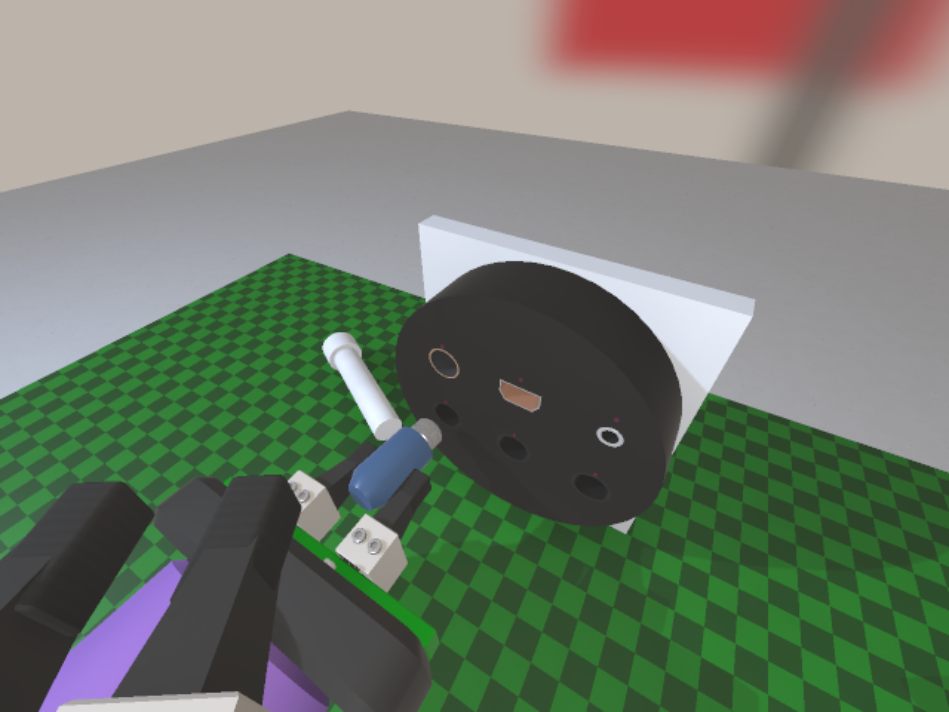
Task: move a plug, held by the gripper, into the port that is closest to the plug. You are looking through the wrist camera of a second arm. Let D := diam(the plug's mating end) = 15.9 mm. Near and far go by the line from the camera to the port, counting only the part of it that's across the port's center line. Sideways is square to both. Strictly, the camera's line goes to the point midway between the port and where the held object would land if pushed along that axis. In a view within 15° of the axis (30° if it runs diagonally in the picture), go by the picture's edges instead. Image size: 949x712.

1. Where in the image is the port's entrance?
[447, 415]
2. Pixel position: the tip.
[432, 427]
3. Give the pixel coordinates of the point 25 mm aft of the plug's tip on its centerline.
[400, 458]
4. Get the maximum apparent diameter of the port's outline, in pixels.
30
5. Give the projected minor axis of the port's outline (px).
15
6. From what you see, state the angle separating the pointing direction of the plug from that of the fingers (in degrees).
5
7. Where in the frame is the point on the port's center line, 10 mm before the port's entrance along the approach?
[436, 427]
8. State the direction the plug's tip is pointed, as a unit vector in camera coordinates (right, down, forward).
[0.56, -0.48, 0.67]
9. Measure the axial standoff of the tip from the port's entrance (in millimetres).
10.3
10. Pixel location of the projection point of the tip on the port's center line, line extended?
[436, 428]
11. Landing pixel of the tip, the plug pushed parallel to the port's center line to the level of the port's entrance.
[444, 415]
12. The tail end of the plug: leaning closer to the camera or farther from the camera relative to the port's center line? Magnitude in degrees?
3° closer
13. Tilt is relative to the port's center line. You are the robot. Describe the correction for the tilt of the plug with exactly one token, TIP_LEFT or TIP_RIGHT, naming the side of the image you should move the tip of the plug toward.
TIP_LEFT
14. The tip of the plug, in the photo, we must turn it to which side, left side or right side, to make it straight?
left
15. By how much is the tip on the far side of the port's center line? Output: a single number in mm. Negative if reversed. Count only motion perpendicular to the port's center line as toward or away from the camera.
2.1
